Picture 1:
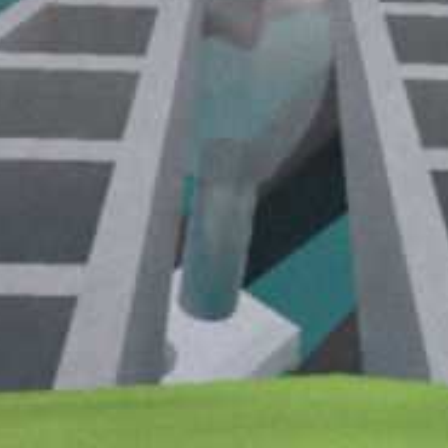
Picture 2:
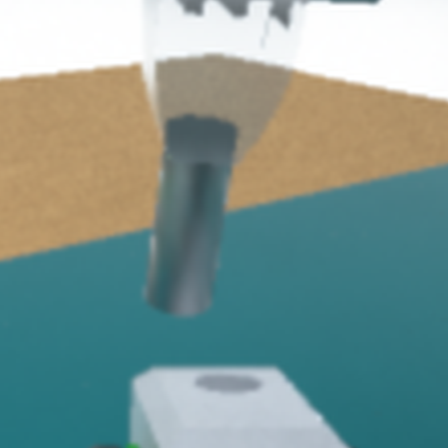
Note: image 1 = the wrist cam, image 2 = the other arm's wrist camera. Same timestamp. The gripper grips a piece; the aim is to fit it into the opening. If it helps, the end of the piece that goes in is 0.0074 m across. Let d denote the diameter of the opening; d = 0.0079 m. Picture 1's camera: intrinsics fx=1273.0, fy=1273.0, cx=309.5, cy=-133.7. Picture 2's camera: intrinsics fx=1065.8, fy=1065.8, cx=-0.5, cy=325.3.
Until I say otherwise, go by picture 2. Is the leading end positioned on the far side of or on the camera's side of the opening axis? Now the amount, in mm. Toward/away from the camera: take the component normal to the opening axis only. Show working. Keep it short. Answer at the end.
Picture 2: leading end at [177, 301], opening at [226, 381]
Picture 1: leading end at [207, 304], opening at [146, 356]
Let g be the gap along the axis, d the offset away from picture 2's camera, and s the offset to the right in picture 2
s ≈ -6.0 mm
In picture 2 it looks 8.6 mm out along the axis: 0.96 g + 0.29 d + 0.01 s = 8.6
In picture 1 it looks 7.3 mm across the axis (right is positive): -0.83 d - 0.56 s = 7.3
Solving: g = 10.5 mm, d = -4.7 mm
Answer: 4.7 mm to the camera's side
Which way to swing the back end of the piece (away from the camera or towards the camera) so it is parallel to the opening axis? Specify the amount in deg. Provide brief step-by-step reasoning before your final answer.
If it were straight, the piece would be seen about 77° from end-on
It's seen about 65° from end-on
Its back end leans 77 - 65 = 12° towards the camera, so its leading end points away from the camera
Answer: 12° away
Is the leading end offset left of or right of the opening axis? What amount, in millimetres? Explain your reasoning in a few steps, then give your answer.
Leading end at [177, 301], opening at [226, 381]
Gap along the axis ≈ 10.5 mm
Pushed straight in, it lands at [173, 391]
Its miss has a component of 52.4 px left
Scale that way ≈ 8.8 px/mm
Offset = 52.4 / 8.8 = 6.0 mm
Answer: 6.0 mm left
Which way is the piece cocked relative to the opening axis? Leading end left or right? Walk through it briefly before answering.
Leading end at [177, 301]
20 mm back along its center line: [201, 127]
If it were straight, that would be at [185, 119]
The difference has a component of 17.6 px right
At about 9.67 px/mm, that's 17.6 / 9.67 = 1.8 mm
Its back end leans asin(1.8 / 20) = 5° that way, so its leading end points left
Answer: Left
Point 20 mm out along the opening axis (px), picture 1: [146, 232]
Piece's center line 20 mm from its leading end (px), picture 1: [231, 154]
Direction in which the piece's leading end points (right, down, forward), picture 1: [-0.16, 0.96, 0.22]
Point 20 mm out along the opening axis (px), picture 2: [236, 212]
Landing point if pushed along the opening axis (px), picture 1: [205, 368]
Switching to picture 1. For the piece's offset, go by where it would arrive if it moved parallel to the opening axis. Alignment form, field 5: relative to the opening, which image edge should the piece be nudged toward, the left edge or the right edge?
Left edge
